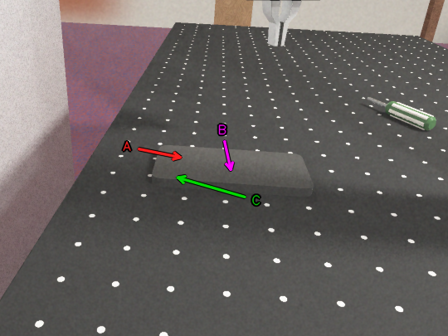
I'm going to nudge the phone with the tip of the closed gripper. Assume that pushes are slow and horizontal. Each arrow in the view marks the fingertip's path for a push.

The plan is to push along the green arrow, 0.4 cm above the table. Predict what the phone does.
It slides, and turns clockwise by about 10° (seen from above).

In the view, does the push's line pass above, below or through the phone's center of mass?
Below it

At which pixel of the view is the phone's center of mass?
[230, 168]

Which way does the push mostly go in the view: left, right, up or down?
left

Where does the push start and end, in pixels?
From [244, 196] to [178, 177]
